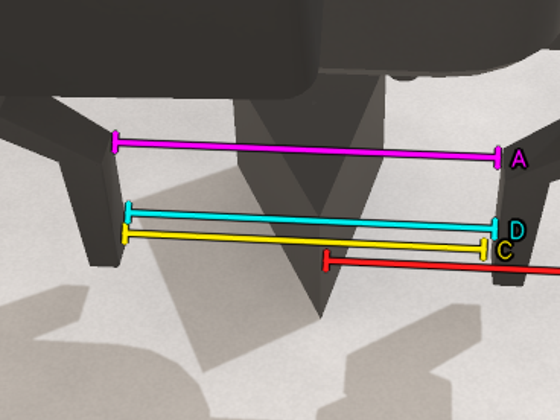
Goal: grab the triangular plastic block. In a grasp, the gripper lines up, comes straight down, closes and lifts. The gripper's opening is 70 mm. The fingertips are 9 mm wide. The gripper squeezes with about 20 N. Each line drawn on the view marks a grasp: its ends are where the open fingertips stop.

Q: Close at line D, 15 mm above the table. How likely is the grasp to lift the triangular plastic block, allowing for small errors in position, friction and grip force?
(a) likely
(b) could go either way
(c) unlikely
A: a
